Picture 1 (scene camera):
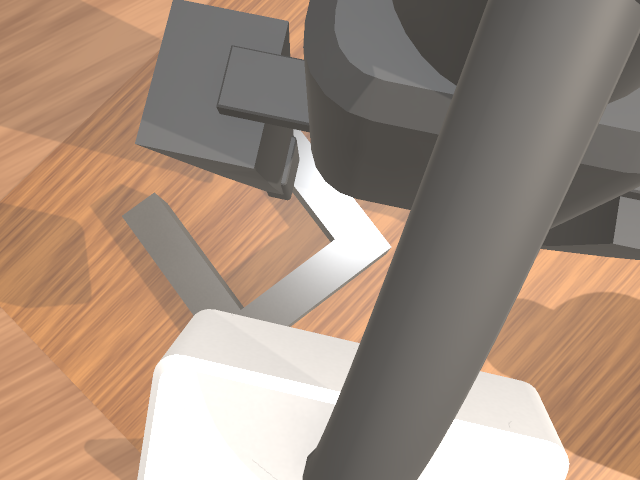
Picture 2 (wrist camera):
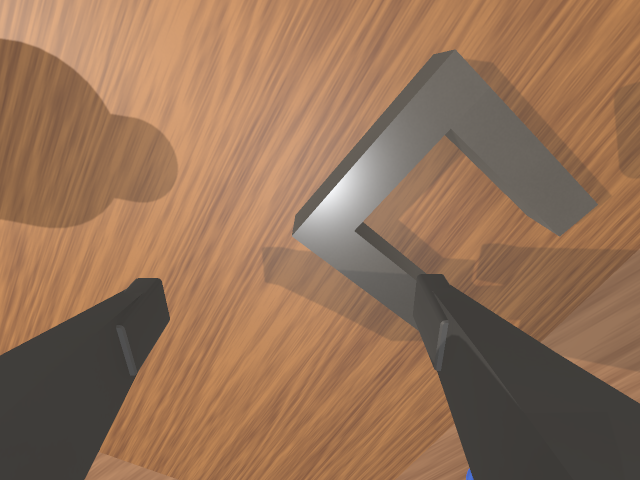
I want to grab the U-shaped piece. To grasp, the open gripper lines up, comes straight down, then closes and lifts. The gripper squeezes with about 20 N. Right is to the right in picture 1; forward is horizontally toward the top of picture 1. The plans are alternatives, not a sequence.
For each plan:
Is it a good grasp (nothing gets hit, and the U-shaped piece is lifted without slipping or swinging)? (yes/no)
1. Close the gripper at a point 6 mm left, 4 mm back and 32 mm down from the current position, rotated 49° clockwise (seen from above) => no
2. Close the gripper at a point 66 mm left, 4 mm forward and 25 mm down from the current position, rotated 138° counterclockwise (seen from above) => no
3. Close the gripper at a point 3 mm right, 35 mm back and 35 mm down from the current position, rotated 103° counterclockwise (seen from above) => no
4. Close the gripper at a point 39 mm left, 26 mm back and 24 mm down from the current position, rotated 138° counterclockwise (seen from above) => yes
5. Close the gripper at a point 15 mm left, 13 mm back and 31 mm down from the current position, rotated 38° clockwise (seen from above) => no
